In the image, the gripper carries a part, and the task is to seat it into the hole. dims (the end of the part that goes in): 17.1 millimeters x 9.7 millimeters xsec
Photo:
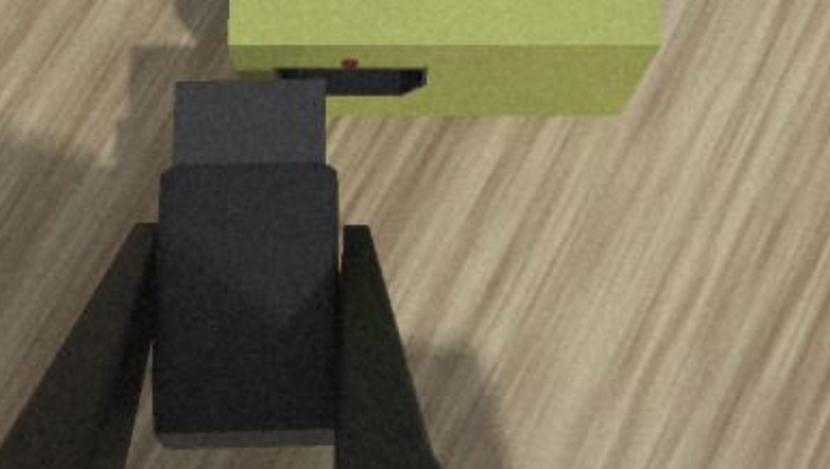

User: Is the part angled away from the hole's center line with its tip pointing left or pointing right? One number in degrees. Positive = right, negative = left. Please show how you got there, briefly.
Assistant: Tip at (253, 95)
30 mm back along its center line: (249, 349)
If it were straight, that would be at (244, 353)
The difference has a component of 6.8 px right
At about 9.15 px/mm, that's 6.8 / 9.15 = 0.7 mm
Its rear end leans asin(0.7 / 30) = 1° that way, so its tip points left
Answer: -1

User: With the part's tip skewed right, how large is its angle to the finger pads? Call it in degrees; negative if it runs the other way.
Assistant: -2

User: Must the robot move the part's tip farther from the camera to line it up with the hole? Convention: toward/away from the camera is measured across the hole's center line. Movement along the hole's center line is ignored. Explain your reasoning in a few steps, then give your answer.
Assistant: Tip at (253, 95), hole at (351, 82)
Gap along the axis ≈ 3.8 mm
Pushed straight in, it lands at (254, 64)
Its miss has a component of 15.3 px closer to the camera
Scale that way ≈ 2.6 px/mm
Offset = 15.3 / 2.6 = 5.9 mm
Answer: Yes

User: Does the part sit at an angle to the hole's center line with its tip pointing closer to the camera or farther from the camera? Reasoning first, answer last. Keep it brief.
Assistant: If it were straight, the part would be seen about 73° from end-on
It's seen about 67° from end-on
Its rear end leans 73 - 67 = 6° closer to the camera, so its tip points farther from the camera
Answer: Farther
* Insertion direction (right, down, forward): [0.00, -0.95, 0.32]
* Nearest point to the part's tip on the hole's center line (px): (351, 111)
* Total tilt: 5 degrees
